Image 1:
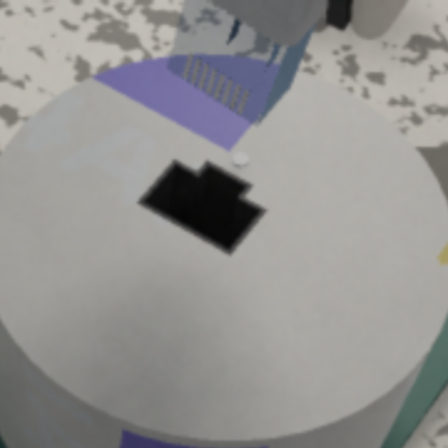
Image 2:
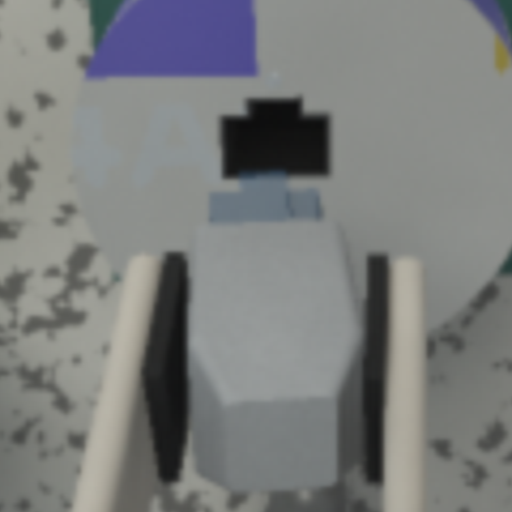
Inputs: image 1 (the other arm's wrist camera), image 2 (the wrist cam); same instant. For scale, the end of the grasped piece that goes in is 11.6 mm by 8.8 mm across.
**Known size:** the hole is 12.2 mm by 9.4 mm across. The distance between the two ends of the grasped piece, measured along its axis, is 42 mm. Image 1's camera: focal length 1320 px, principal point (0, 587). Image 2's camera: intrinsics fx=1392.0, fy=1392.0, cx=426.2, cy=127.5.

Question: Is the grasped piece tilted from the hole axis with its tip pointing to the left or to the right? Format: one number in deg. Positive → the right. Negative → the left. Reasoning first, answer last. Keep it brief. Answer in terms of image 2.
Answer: Tip at (264, 217)
30 mm back along its center line: (275, 367)
If it were straight, that would be at (240, 365)
The difference has a component of 35.7 px to the right
At about 11.37 px/mm, that's 35.7 / 11.37 = 3.1 mm
Its back end leans asin(3.1 / 30) = 6° that way, so its tip points to the left
=> -6
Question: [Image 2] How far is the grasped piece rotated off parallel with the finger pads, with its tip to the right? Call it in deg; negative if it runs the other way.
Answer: -8
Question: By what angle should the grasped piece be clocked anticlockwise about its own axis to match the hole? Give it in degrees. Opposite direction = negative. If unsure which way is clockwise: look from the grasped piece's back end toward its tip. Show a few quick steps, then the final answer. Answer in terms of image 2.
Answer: Across its tip, its midline runs from (210, 219) to (318, 214)
Matched to the hole, that would run from (210, 220) to (318, 214)
So it's rolled about 1° clockwise
=> 1
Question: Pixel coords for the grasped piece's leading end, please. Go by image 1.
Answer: (228, 79)
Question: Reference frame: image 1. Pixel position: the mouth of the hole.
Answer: (201, 206)
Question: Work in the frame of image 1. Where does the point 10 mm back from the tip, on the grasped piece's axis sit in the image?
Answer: (251, 8)
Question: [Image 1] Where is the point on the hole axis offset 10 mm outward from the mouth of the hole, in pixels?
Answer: (213, 147)
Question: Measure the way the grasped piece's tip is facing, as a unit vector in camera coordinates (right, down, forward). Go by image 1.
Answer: [-0.07, 0.34, 0.94]
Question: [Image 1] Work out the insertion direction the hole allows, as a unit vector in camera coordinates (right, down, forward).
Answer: [0.01, 0.40, 0.91]
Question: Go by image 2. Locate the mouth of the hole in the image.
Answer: (275, 146)
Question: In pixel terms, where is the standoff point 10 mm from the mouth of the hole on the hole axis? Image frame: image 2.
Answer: (270, 180)
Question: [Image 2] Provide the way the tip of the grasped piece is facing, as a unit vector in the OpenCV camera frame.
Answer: [-0.14, -0.38, 0.91]
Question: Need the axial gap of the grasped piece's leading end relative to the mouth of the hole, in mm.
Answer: 20.0 mm
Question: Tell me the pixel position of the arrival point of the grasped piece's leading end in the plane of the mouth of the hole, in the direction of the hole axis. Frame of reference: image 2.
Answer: (276, 145)
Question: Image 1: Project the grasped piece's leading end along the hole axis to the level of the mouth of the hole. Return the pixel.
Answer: (202, 206)
